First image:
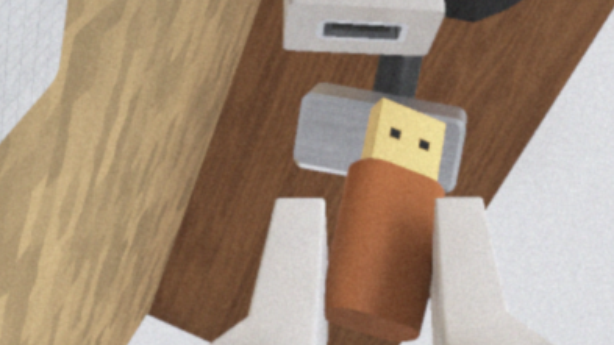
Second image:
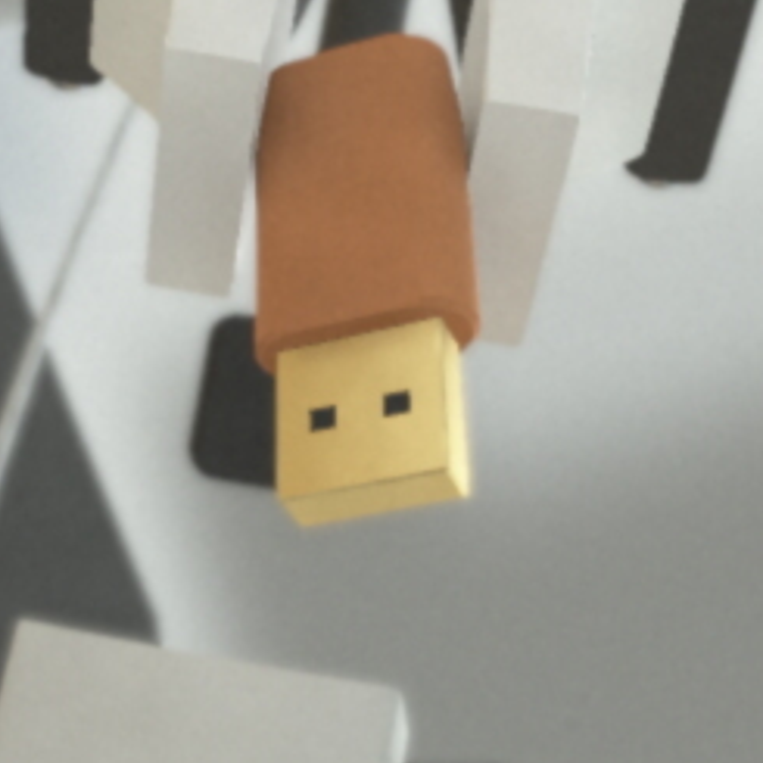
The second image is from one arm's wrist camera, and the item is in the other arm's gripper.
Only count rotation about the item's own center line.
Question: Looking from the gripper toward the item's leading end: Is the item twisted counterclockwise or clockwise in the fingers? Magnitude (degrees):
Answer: clockwise, 26.0°
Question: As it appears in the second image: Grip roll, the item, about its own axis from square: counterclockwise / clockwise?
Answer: counterclockwise
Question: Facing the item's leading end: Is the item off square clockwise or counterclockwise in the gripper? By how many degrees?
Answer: counterclockwise, 26.0°
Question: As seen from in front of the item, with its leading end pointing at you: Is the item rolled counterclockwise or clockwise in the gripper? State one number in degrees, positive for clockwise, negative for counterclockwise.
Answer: -26.0
